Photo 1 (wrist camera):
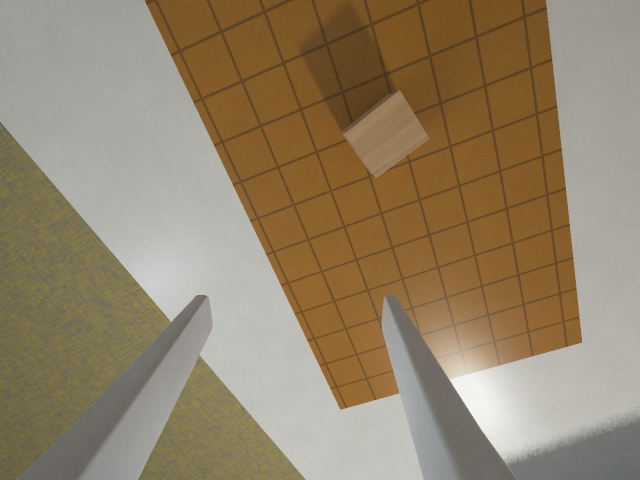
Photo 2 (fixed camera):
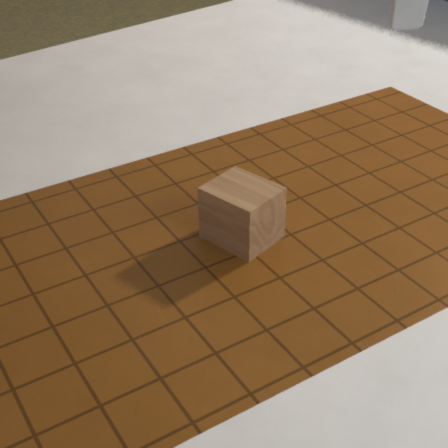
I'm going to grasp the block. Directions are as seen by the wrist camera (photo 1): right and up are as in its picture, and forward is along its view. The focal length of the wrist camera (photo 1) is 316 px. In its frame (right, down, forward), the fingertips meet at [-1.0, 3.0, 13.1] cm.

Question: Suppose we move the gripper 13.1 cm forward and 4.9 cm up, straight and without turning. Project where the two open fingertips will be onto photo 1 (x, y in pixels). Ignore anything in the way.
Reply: [266, 215] and [351, 216]

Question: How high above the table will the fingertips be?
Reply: 5.2 cm

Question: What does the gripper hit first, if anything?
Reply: Nothing

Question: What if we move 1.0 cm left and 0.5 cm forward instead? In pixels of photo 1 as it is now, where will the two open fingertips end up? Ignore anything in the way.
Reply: [191, 308] and [357, 309]

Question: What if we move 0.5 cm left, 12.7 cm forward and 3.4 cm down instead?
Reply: [258, 318] and [345, 318]
